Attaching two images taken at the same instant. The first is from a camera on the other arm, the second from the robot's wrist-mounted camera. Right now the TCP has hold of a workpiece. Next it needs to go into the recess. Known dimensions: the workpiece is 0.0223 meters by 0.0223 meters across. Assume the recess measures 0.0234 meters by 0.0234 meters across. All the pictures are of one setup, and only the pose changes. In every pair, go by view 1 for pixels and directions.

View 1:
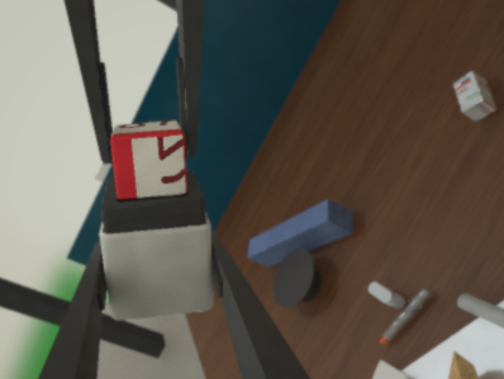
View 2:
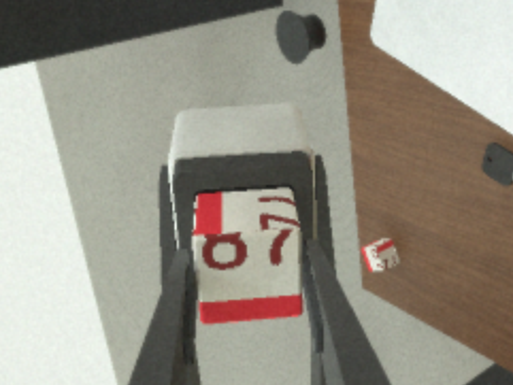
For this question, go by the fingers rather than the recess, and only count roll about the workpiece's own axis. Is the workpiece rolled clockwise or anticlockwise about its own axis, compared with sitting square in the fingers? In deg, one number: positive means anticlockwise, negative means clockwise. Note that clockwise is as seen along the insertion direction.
0

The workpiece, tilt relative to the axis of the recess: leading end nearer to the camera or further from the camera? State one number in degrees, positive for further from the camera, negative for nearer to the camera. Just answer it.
0

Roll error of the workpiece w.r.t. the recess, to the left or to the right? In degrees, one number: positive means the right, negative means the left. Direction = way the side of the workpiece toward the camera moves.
0

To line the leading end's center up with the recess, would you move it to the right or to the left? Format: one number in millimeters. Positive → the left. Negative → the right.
0.0

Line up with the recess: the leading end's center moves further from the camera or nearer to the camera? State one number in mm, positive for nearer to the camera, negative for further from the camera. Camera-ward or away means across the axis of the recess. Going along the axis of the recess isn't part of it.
0.0

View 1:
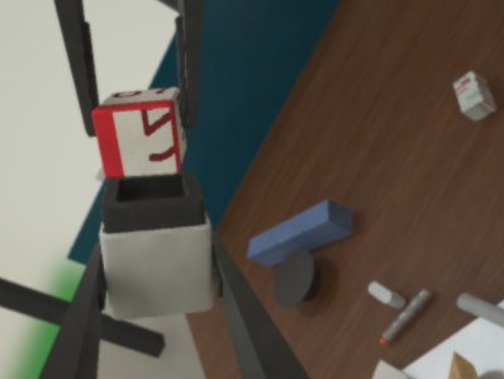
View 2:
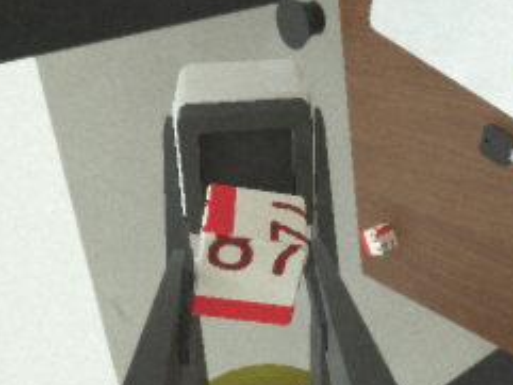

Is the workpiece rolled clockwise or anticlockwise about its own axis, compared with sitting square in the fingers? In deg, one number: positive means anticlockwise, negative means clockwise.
-12

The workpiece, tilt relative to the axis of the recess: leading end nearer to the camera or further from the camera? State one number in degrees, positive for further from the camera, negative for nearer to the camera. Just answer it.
6

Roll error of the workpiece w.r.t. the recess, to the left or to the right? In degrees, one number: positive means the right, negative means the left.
-12

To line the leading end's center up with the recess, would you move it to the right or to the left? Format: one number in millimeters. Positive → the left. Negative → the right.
-0.5

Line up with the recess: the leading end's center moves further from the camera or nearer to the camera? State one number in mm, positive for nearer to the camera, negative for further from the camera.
-8.6

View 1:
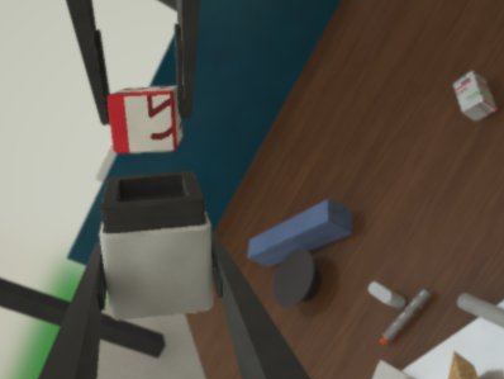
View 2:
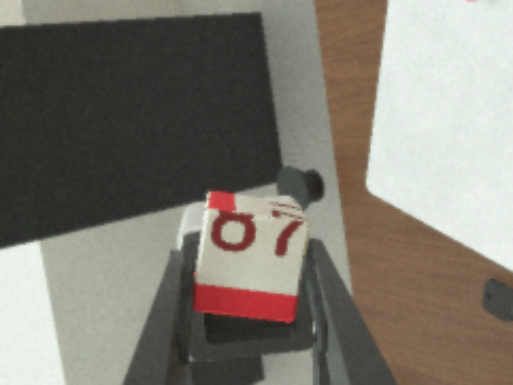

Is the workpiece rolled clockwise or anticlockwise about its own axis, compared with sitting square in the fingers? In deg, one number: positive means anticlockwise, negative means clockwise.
-13

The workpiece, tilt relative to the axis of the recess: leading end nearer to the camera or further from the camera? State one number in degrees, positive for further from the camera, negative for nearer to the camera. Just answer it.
0

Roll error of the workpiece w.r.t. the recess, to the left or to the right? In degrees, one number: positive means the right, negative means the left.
-13

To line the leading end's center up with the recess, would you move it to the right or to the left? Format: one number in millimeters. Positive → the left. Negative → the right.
0.5

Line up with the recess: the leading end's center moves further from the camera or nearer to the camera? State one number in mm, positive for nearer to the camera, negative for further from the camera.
17.7

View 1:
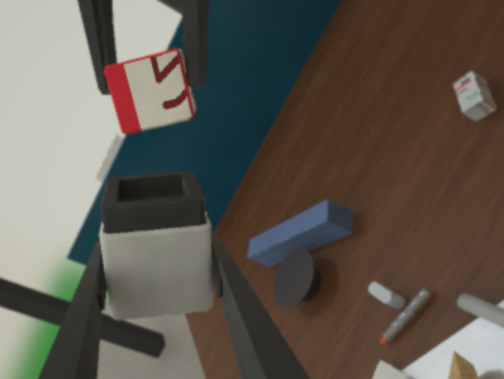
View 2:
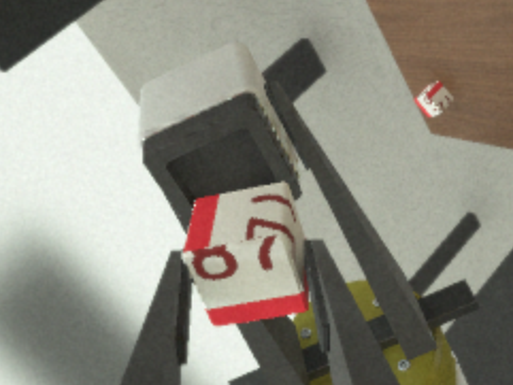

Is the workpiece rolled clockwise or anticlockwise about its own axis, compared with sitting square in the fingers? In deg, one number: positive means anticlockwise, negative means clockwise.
13

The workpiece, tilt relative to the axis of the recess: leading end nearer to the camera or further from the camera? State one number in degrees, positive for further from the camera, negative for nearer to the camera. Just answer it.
-3

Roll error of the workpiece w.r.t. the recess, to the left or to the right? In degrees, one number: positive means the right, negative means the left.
-9

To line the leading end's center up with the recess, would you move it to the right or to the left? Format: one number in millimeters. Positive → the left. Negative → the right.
5.0

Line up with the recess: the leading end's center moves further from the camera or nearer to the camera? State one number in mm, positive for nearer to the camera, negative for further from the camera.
-1.3
